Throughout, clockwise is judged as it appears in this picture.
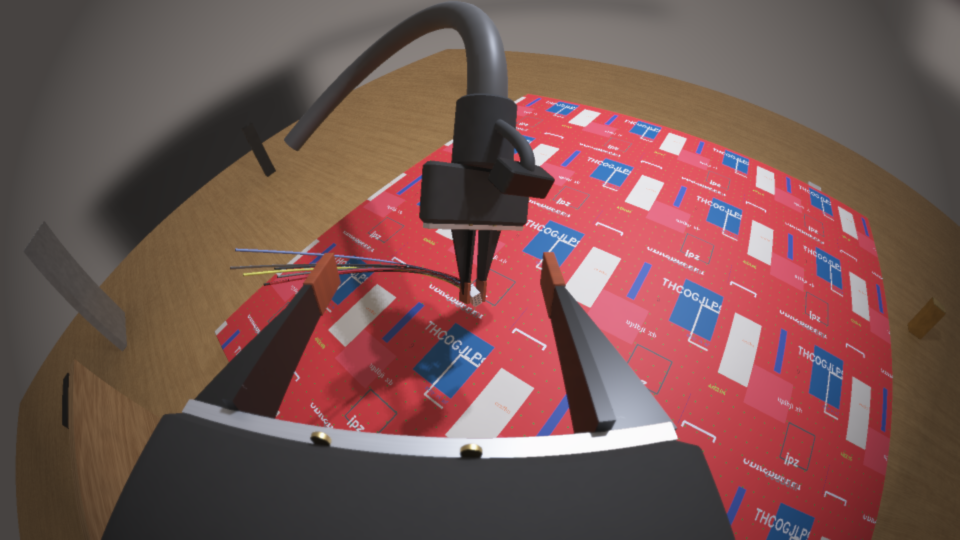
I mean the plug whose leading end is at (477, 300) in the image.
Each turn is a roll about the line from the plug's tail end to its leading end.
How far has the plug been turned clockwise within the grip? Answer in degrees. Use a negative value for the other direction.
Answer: -31
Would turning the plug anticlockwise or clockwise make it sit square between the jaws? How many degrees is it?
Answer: clockwise, 31 degrees
